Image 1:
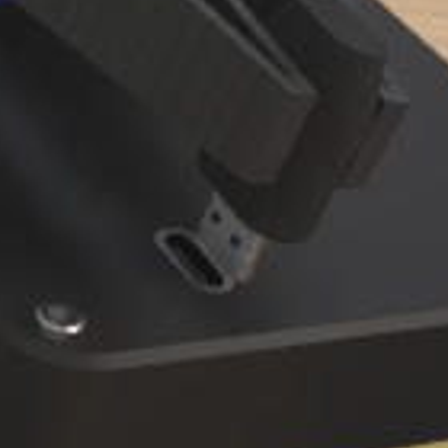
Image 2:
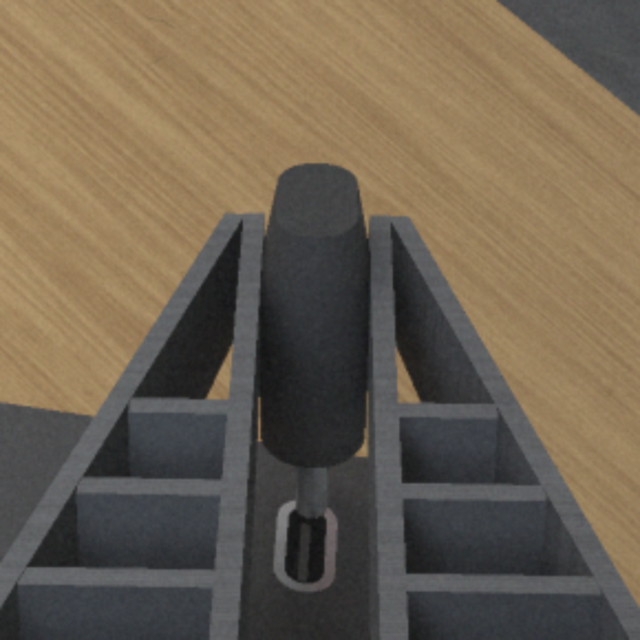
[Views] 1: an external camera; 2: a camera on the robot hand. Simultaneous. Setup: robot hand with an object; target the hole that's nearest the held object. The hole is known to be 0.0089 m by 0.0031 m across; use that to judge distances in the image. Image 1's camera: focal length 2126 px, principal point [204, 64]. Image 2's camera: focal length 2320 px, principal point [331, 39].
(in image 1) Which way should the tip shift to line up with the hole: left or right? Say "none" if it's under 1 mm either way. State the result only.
left
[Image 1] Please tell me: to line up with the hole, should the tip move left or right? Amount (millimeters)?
left, 2.4 mm
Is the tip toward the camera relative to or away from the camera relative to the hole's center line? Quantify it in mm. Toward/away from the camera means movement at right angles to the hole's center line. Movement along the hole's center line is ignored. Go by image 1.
toward, 2.7 mm
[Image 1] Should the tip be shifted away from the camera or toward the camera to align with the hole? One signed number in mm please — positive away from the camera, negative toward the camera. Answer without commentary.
2.7
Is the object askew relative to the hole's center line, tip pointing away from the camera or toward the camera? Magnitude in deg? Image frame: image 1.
toward, 3°
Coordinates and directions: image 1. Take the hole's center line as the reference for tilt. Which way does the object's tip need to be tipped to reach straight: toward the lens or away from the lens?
Away from the lens, by 3°.
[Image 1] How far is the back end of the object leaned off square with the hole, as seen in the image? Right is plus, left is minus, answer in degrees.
8°
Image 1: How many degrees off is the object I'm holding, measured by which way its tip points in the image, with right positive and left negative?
-8°
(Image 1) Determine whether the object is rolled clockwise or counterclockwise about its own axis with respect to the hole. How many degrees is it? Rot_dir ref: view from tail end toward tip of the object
counterclockwise, 2°
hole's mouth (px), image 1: [193, 260]
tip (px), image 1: [221, 257]
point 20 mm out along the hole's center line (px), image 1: [249, 82]
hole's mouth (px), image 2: [305, 545]
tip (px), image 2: [311, 487]
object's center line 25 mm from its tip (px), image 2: [316, 218]
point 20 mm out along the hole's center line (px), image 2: [347, 345]
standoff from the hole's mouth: 2.9 mm
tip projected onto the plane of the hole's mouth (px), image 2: [306, 514]
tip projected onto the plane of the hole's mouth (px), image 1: [213, 282]
